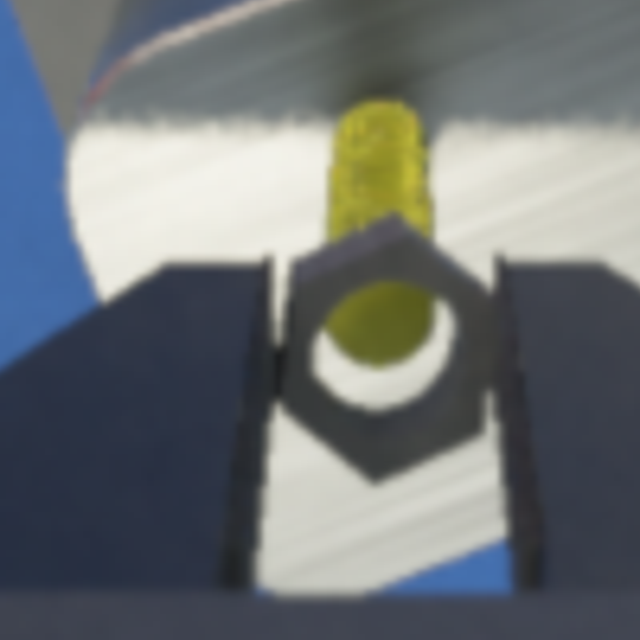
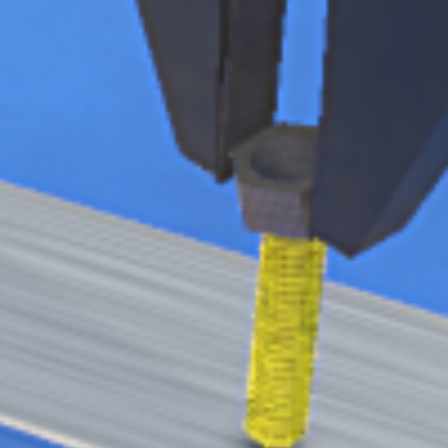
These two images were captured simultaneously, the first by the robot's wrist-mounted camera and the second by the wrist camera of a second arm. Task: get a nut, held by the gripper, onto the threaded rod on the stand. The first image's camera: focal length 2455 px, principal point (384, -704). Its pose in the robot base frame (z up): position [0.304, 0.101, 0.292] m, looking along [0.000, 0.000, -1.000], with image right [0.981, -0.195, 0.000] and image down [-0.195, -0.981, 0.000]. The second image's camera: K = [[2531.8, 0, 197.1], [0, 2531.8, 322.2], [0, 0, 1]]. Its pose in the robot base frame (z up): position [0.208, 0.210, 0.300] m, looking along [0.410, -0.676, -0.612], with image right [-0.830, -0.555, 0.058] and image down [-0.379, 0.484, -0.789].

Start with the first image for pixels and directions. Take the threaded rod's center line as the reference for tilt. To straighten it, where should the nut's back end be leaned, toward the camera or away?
It should be leaned away from the camera.

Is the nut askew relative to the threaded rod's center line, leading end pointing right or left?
left
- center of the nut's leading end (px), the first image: (379, 329)
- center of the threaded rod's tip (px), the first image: (379, 312)
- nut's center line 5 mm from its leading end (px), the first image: (390, 359)
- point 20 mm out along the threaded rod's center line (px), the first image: (378, 516)
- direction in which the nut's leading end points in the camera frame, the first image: [-0.11, 0.14, 0.98]
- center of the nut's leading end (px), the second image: (296, 205)
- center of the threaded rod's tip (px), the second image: (295, 228)
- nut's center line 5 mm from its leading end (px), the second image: (290, 158)
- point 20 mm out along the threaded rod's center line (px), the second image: (315, 31)
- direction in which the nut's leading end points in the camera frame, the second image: [0.12, 0.77, 0.62]
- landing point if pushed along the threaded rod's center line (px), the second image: (293, 229)
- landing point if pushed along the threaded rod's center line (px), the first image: (379, 307)

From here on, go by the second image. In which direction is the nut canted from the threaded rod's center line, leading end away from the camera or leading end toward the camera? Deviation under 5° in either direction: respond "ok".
ok
